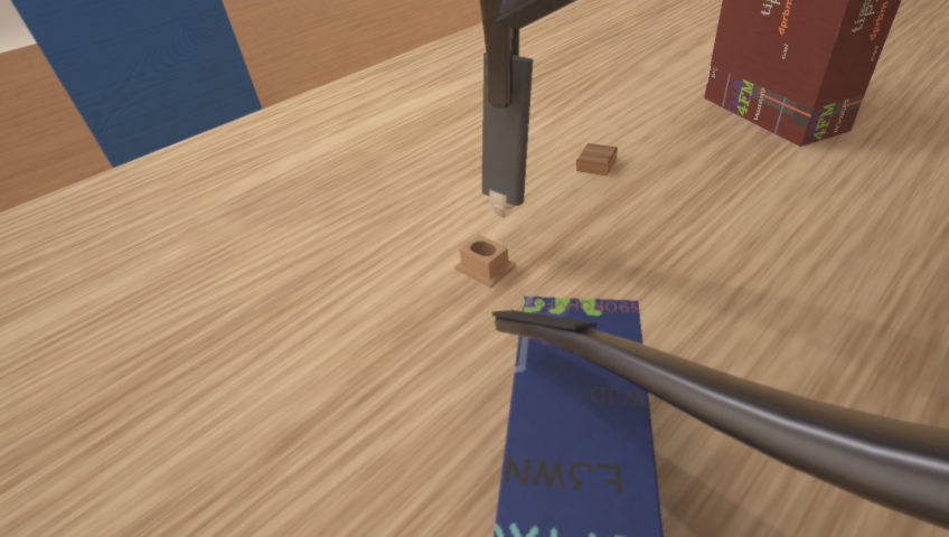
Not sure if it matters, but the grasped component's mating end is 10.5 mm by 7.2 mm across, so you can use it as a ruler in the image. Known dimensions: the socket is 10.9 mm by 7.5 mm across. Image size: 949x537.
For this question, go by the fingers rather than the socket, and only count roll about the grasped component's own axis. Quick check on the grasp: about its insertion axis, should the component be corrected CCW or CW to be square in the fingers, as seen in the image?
CCW

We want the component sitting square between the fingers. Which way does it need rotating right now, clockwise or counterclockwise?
It needs rotating counterclockwise, by 28°.

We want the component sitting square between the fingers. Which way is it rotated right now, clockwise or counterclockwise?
Right now it's rotated clockwise, by 28°.

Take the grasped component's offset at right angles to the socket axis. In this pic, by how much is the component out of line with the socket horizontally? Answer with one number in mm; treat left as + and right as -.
-8 mm

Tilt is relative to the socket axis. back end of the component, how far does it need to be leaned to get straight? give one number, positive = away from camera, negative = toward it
-7°

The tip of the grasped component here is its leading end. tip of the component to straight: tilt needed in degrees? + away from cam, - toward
+7°

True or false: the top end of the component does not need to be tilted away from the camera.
True

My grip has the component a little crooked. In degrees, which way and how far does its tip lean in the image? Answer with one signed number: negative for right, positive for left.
6°

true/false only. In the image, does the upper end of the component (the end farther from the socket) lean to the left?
false

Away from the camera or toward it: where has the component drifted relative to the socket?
Away from it

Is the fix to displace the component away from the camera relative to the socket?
No

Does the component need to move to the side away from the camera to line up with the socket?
No
